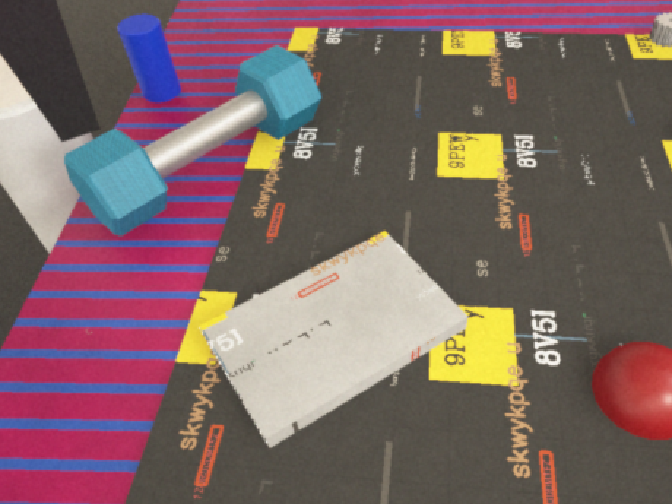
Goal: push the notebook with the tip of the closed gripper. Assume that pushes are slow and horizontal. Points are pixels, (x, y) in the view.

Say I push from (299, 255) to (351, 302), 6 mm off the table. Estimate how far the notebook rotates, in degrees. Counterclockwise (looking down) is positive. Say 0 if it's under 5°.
-17
